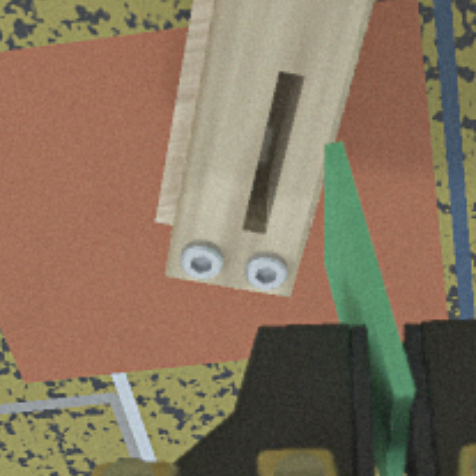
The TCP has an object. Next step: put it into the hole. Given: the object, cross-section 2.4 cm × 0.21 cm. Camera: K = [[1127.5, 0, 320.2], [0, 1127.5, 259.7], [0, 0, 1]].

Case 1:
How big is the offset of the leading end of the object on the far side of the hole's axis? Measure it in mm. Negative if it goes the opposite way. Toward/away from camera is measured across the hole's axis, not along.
-1.7

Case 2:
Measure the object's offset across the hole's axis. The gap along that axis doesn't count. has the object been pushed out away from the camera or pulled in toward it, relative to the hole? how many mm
pulled in toward the camera, 1.7 mm

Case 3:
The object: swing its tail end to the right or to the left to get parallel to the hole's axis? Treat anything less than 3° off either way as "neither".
left

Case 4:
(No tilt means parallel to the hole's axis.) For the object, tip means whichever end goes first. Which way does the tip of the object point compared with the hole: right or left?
Left

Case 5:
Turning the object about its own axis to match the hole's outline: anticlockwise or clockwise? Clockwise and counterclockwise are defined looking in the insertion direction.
clockwise

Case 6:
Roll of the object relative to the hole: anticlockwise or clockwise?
anticlockwise

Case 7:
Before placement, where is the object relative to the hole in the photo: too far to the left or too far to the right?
It's too far to the right.

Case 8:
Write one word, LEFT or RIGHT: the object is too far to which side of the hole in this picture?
RIGHT

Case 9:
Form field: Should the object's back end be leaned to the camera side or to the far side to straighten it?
The back end should be leaned 16° to the camera side.

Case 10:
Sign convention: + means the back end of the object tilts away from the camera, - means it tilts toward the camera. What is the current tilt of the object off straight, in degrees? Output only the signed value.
+16
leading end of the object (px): [332, 207]
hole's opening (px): [271, 157]
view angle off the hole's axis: 34°
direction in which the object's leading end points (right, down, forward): [-0.21, -0.81, 0.55]

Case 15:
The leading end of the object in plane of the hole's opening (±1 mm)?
no
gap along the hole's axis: 13.0 mm
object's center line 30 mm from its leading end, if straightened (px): [337, 388]
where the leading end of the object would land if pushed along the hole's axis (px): [331, 146]
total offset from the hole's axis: 7.8 mm
